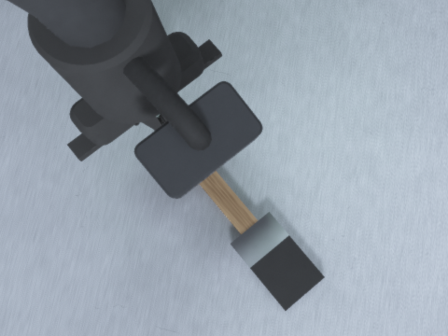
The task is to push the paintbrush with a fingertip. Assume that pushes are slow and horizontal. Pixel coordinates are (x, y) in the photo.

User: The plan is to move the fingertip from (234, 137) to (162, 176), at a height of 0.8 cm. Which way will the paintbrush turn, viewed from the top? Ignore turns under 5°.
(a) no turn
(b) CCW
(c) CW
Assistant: b

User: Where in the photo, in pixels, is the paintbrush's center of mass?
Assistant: (252, 231)

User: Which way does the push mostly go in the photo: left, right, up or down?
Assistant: left
